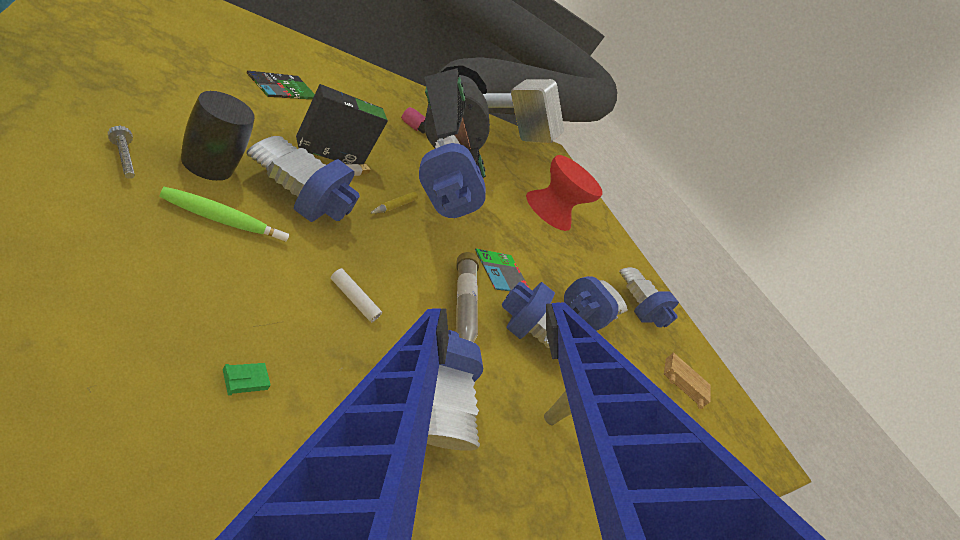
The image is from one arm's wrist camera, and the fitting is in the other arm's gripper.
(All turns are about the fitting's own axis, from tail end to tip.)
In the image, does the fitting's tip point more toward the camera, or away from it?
Toward

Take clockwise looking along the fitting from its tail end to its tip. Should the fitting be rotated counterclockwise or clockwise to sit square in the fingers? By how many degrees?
9° counterclockwise

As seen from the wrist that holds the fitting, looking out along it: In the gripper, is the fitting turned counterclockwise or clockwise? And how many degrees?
9° clockwise

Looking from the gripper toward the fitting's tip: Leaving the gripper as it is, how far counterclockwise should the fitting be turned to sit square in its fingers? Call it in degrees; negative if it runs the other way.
9
